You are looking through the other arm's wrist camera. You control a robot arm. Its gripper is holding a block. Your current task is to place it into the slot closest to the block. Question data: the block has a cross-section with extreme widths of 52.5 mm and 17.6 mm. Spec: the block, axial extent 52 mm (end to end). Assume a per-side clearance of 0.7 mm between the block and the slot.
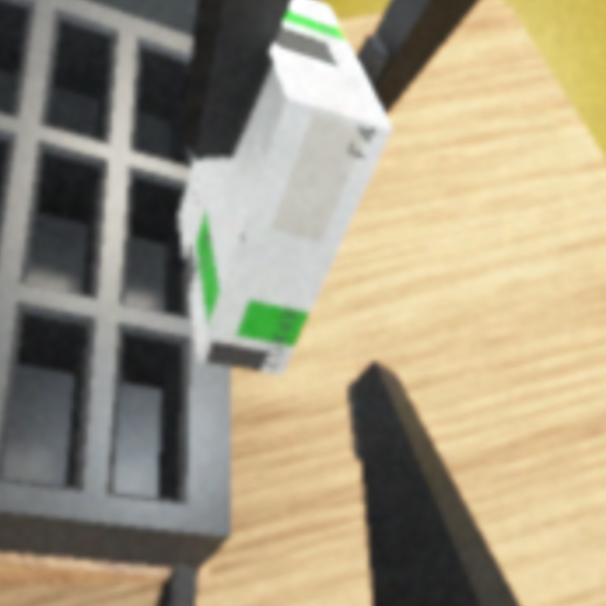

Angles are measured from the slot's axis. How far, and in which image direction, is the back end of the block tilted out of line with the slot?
7° to the left

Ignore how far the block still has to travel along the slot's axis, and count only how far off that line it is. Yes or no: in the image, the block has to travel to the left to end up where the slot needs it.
Yes

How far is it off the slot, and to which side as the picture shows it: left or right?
3.2 mm to the right

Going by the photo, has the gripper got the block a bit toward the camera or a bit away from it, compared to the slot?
A bit toward the camera, 6.2 mm.

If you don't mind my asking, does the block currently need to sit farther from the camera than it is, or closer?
farther

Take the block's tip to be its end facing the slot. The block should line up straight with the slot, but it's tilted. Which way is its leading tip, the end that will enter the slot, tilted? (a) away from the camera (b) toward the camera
b

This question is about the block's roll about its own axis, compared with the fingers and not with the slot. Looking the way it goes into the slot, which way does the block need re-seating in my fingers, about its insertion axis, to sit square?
Counterclockwise
